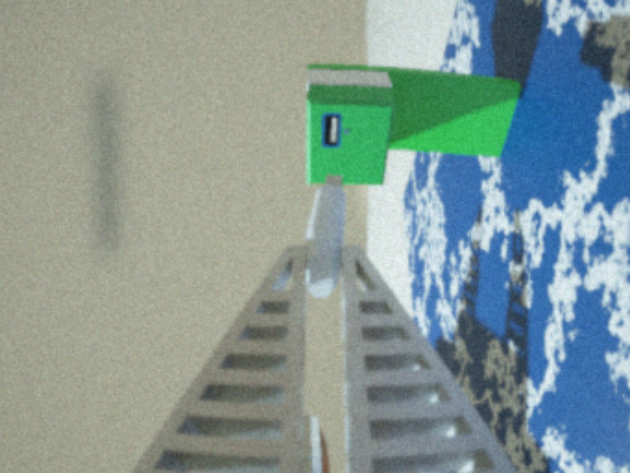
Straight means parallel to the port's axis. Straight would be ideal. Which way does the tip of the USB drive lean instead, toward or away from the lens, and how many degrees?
Away from the lens, 11°
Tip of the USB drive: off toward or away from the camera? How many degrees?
Away, 11°
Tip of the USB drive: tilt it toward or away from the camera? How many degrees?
Toward, 11°
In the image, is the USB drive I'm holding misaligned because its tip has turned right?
Yes
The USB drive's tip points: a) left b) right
b
